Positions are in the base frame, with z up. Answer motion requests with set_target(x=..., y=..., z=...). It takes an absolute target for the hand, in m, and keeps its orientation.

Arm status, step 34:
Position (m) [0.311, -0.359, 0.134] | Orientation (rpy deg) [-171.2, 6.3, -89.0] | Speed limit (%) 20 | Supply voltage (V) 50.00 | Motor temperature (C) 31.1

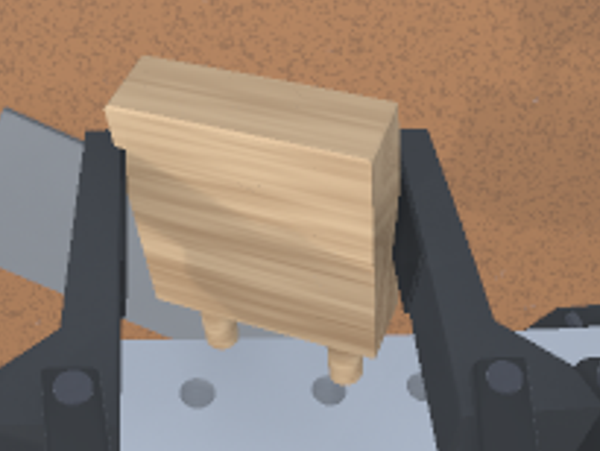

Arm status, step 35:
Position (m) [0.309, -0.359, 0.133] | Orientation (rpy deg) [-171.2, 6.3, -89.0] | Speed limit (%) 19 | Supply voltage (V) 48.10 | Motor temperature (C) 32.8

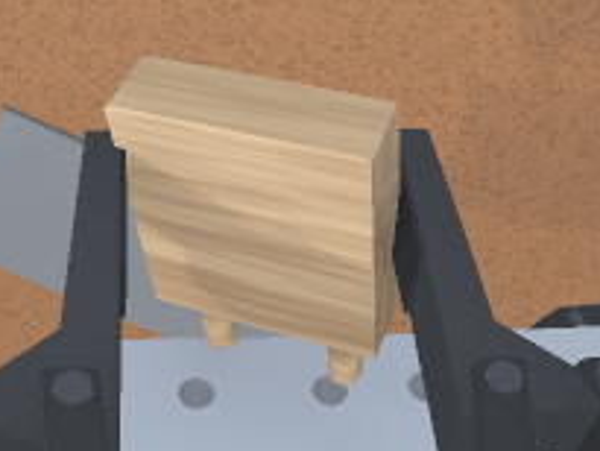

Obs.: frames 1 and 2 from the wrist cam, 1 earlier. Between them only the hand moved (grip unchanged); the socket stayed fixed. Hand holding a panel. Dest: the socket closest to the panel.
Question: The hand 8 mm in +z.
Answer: set_target(x=0.309, y=-0.359, z=0.141)

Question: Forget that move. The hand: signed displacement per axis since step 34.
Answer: [-0.002, 0.000, -0.001]
